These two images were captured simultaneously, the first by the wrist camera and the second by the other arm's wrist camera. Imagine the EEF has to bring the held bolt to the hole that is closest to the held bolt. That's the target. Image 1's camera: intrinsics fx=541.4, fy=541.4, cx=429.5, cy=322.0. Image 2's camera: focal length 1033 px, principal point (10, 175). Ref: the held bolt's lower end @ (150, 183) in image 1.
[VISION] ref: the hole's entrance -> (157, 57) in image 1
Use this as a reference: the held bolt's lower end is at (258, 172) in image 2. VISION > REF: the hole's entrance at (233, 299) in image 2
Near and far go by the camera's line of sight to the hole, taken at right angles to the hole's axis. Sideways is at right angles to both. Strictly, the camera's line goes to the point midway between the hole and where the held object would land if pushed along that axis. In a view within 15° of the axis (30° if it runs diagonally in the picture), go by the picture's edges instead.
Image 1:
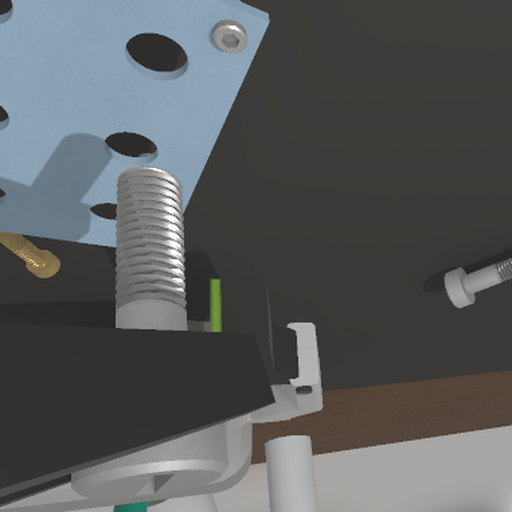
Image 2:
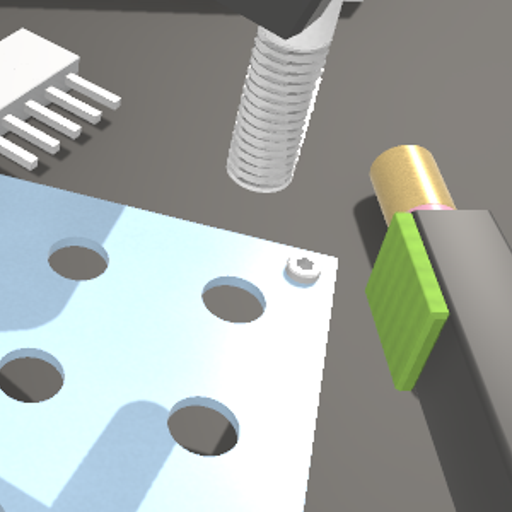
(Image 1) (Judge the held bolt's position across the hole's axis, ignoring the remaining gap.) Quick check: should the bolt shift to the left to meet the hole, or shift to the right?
It should shift to the right.
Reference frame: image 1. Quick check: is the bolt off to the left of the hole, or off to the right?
It's off to the left.
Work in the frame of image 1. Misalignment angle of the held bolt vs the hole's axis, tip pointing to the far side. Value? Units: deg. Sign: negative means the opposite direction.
0
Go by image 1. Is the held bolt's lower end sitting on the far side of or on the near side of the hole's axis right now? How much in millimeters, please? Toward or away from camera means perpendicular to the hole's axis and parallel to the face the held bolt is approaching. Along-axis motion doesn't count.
Far side, 1.2 mm
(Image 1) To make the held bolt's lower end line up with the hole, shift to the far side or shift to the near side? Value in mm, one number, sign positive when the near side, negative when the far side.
1.2
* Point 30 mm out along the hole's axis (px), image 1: (159, 187)
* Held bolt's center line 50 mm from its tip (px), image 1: (154, 482)
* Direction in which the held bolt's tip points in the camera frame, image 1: [-0.20, -0.91, 0.37]
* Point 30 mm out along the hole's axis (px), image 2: (269, 160)
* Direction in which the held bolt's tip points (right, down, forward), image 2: [-0.04, 0.77, 0.64]
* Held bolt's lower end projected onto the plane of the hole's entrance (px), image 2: (225, 303)
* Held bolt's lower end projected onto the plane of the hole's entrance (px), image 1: (149, 61)
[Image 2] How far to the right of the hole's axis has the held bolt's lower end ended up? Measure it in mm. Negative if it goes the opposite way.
-1.1
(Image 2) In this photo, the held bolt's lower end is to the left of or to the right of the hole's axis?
Left
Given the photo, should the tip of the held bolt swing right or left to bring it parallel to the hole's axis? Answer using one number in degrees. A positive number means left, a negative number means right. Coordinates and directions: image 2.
0
